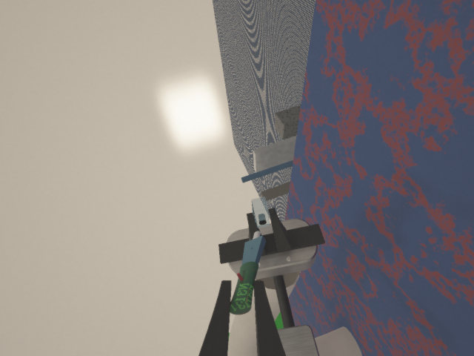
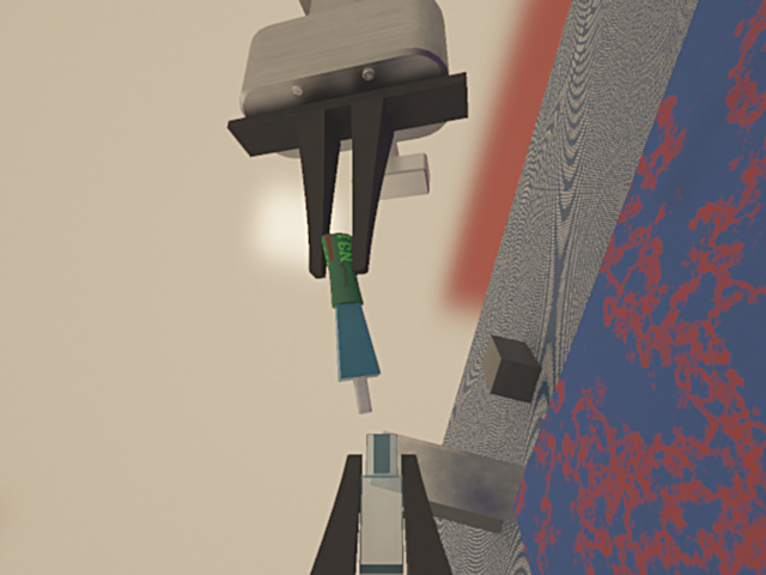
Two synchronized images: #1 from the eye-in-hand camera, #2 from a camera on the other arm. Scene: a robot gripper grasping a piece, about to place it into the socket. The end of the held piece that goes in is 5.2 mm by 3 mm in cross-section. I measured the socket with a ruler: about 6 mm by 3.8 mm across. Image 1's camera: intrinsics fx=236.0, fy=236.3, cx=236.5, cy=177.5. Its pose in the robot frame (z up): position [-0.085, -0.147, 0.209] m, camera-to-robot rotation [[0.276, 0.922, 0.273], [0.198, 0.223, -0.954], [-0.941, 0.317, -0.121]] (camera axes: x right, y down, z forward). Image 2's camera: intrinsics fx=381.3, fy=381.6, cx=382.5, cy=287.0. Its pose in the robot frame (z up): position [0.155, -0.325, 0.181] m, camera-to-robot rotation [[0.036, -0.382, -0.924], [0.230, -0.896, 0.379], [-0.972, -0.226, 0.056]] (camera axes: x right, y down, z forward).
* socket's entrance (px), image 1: (262, 222)
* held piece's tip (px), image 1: (257, 232)
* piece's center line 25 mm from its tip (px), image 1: (253, 251)
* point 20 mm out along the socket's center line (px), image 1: (264, 235)
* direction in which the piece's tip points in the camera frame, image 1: [0.21, -0.31, 0.93]
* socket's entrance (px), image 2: (381, 434)
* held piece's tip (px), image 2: (365, 413)
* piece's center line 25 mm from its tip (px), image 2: (354, 345)
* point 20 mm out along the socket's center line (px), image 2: (381, 377)
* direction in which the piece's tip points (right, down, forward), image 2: [0.19, 0.90, -0.39]
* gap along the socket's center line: 6.8 mm
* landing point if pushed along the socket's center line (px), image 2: (365, 433)
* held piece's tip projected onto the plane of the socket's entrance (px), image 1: (257, 228)

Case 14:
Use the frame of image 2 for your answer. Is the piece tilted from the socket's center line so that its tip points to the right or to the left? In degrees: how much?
11 deg right

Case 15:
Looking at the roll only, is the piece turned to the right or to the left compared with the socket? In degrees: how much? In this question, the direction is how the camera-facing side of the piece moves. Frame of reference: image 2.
Hard to tell from this view: probably between 5 deg right and 43 deg right. I'd look again from closer, or from another side.

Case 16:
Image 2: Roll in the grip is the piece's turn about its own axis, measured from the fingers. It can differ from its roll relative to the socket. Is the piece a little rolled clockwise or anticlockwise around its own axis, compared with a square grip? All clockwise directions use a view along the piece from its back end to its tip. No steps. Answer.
anticlockwise

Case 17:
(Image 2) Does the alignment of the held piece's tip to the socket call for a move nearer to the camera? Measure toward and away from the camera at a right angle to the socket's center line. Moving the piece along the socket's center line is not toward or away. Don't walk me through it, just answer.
no

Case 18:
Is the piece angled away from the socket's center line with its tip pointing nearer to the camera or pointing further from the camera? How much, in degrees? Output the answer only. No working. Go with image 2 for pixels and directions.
1 deg nearer

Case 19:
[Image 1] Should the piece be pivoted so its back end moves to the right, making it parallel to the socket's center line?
yes

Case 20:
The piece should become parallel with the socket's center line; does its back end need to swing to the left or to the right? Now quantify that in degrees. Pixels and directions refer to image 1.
11 deg right
